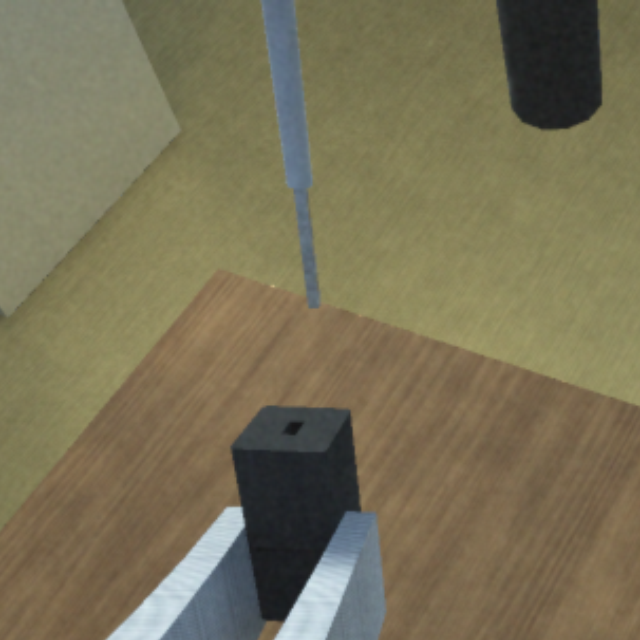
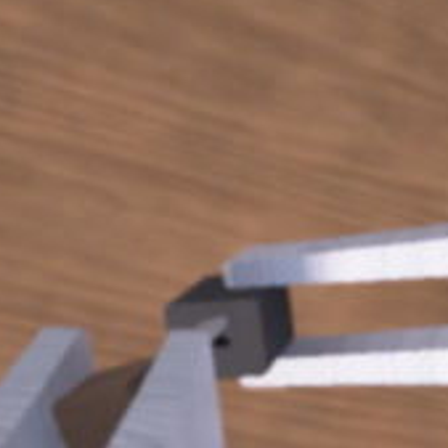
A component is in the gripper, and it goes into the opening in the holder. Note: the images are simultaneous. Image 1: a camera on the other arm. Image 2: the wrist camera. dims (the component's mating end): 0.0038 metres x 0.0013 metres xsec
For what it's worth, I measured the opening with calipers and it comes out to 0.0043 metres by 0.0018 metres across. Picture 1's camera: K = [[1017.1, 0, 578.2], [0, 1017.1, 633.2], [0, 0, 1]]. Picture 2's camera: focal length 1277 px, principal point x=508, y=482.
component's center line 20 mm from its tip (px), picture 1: x=292, y=122
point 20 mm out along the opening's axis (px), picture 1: x=271, y=277
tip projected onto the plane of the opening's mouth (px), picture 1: x=331, y=444
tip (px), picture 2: x=214, y=323
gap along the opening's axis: 1.83 cm
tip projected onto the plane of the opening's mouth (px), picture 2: x=240, y=299
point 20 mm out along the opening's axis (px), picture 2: x=184, y=372

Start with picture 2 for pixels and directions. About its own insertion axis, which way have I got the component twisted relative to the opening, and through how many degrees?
Counterclockwise, through 12.1 degrees.
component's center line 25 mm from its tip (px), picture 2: x=168, y=365
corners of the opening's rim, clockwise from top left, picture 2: x=201, y=336, x=228, y=334, x=230, y=346, x=203, y=347
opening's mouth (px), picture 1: x=292, y=427
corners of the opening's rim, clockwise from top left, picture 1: x=290, y=421, x=303, y=422, x=295, y=434, x=281, y=433
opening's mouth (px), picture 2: x=215, y=341
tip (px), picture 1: x=314, y=304

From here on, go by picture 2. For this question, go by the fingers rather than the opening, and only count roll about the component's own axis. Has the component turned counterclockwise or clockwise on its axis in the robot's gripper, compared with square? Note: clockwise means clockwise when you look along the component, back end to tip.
counterclockwise

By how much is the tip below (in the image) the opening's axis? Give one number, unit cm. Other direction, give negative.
-0.68

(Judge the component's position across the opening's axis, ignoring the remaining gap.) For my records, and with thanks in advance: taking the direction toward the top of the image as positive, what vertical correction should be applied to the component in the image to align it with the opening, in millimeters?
-6.8 mm

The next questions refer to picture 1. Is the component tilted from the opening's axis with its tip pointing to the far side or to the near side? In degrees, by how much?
0.1° to the near side

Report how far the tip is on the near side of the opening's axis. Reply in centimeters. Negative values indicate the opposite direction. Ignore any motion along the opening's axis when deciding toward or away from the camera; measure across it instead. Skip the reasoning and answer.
0.66

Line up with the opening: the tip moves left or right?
left
